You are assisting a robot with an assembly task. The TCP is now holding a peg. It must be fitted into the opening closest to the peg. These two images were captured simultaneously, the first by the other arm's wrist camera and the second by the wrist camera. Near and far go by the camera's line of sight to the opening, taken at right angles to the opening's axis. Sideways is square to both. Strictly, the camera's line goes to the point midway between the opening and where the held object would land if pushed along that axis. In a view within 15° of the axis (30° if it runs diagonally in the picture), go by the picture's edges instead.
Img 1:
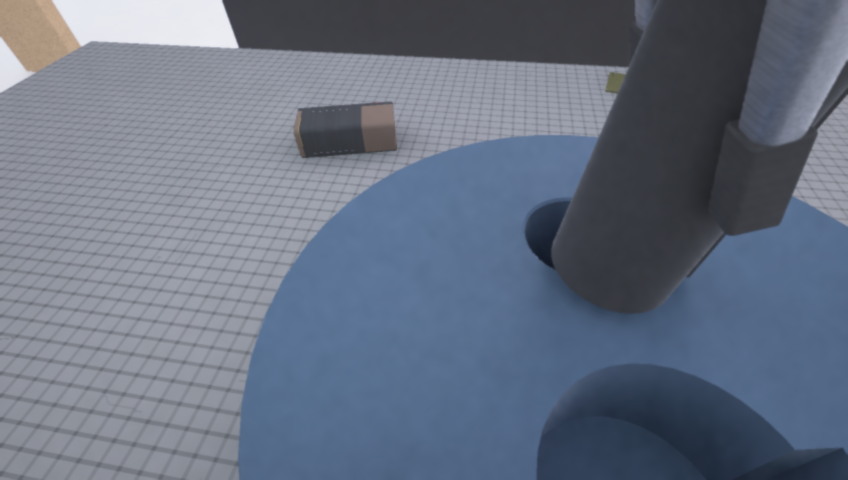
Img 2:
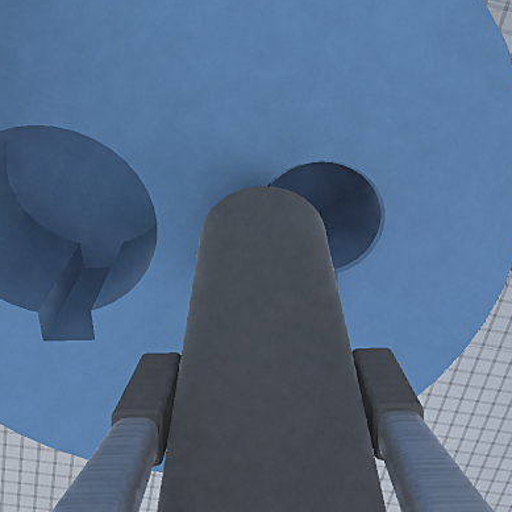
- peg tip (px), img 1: (609, 264)
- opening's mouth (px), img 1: (578, 234)
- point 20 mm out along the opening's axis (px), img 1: (594, 190)
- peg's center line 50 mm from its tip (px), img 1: (696, 122)
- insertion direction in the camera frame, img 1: [0.02, 0.67, 0.74]
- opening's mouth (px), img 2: (320, 220)
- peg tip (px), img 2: (263, 240)
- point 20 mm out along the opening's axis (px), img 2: (328, 259)
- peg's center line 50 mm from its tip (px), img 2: (267, 395)
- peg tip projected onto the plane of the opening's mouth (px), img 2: (263, 233)
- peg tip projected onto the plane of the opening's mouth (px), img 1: (606, 271)

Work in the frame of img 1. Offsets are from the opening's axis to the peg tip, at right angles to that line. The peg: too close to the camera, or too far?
Too close

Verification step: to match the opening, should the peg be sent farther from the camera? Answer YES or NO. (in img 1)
YES

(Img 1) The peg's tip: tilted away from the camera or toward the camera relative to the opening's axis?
toward

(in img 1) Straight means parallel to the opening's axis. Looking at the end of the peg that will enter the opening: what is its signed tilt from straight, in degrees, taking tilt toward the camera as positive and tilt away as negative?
3°

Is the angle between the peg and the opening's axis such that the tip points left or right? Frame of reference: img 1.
left

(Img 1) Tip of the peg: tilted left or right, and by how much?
Left by 4°

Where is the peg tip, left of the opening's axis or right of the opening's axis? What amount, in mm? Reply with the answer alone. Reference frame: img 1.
right, 13 mm

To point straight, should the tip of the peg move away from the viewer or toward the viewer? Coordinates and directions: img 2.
away

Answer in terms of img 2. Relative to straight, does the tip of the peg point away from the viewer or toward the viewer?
toward
